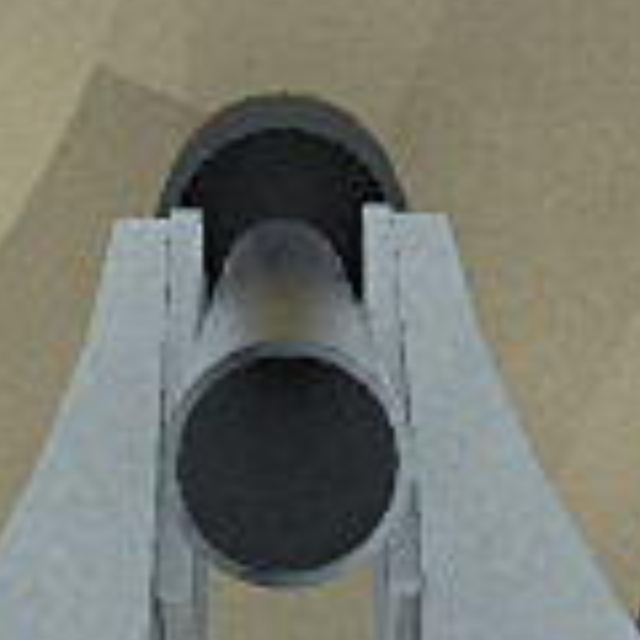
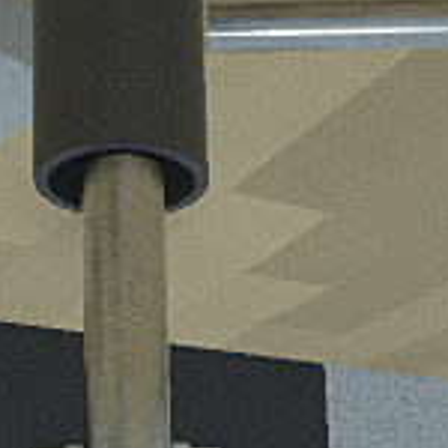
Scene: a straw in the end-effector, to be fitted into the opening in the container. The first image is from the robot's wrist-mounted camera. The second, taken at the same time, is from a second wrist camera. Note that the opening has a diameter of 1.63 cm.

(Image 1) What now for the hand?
Move the straw 3.1 mm up in the image. Then slide it straight in.
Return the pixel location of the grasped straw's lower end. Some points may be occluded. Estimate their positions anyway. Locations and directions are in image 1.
[282, 278]
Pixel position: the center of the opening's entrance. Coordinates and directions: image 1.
[283, 237]
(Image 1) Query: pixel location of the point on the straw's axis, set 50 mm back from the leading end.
[285, 357]
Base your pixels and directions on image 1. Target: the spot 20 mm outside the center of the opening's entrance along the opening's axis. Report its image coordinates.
[284, 255]
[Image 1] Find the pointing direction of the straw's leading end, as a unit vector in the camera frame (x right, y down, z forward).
[-0.11, -0.05, 0.99]
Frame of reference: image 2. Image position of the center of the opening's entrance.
[122, 183]
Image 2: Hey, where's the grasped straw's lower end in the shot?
[123, 172]
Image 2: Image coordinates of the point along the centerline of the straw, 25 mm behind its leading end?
[127, 397]
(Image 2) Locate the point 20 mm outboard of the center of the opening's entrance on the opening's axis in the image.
[125, 358]
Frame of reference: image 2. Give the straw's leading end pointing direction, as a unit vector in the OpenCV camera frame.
[-0.04, -0.98, 0.20]
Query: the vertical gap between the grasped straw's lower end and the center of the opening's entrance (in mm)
0.2 mm
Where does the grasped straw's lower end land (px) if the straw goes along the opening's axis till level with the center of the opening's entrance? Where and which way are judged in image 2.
[123, 171]
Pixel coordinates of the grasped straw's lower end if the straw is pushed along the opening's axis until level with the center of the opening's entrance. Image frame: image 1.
[282, 278]
